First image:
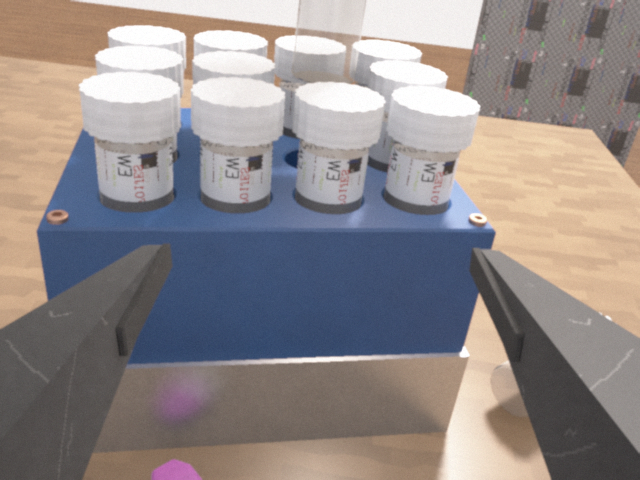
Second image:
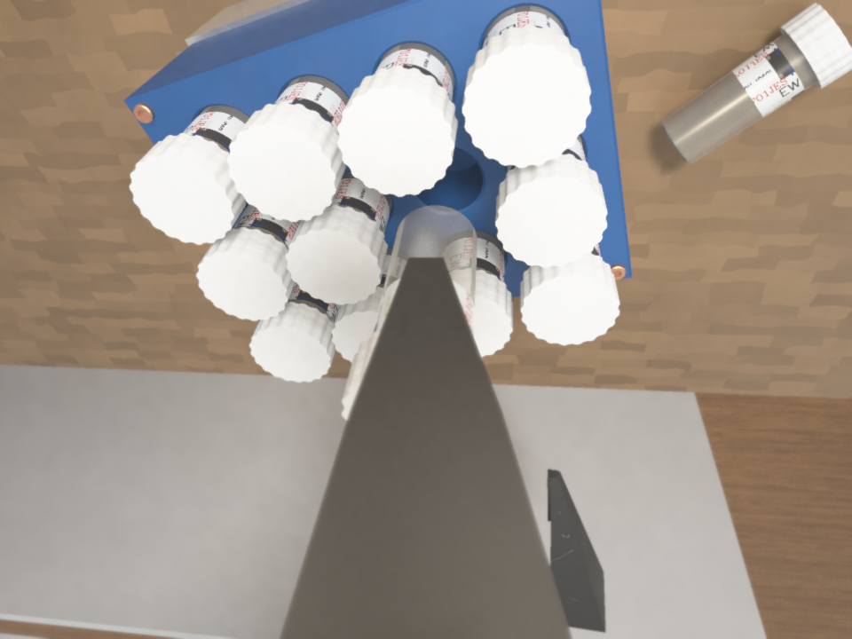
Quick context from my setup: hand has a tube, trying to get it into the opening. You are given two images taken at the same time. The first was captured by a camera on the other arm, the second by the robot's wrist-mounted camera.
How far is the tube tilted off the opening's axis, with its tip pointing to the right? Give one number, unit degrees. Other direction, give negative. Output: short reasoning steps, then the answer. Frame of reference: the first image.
Tip at (322, 78)
20 mm back along its center line: (329, 26)
If it were straight, that would be at (327, 26)
The difference has a component of 1.5 px to the right
At about 2.62 px/mm, that's 1.5 / 2.62 = 0.6 mm
Its tail end leans asin(0.6 / 20) = 2° that way, so its tip points to the left
Final answer: -2
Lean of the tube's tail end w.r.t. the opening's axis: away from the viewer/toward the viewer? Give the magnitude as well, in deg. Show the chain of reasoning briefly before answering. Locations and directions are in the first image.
Tip at (322, 78)
20 mm back along its center line: (329, 26)
If it were straight, that would be at (327, 26)
The difference has a component of 0.5 px away from the viewer
At about 0.56 px/mm, that's 0.5 / 0.56 = 0.9 mm
Its tail end leans asin(0.9 / 20) = 3° that way, so its tip points toward the viewer
Final answer: away, 3°
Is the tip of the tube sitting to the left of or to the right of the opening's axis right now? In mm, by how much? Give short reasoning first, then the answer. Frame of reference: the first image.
Tip at (322, 78), opening at (314, 158)
Gap along the axis ≈ 34.8 mm
Pushed straight in, it lands at (314, 158)
Its miss has a component of 0.0 px to the left
Scale that way ≈ 2.34 px/mm
Offset = 0.0 / 2.34 = 0.0 mm
Final answer: 0.0 mm
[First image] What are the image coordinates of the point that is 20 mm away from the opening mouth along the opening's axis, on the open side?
(319, 114)
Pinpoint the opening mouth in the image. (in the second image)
(446, 182)
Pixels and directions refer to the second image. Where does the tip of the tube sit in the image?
(436, 239)
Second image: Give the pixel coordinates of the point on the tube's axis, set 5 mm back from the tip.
(435, 248)
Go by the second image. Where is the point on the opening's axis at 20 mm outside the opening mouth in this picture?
(441, 213)
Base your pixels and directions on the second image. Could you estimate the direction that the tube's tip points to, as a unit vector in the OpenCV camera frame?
[0.09, -0.66, 0.75]
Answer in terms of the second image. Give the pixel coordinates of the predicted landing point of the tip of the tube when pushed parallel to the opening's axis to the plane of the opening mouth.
(446, 182)
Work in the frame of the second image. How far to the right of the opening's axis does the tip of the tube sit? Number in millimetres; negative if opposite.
0.0
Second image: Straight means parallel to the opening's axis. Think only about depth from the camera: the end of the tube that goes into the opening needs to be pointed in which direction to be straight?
Toward the camera
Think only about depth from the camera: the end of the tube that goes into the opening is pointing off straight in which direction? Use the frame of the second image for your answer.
Away from the camera
